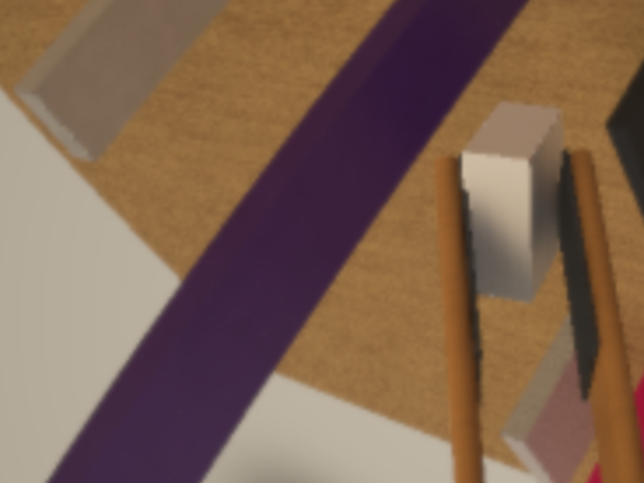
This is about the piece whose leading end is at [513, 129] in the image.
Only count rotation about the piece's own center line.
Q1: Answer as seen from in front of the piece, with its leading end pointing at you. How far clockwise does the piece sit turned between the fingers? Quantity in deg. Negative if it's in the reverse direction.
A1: 23
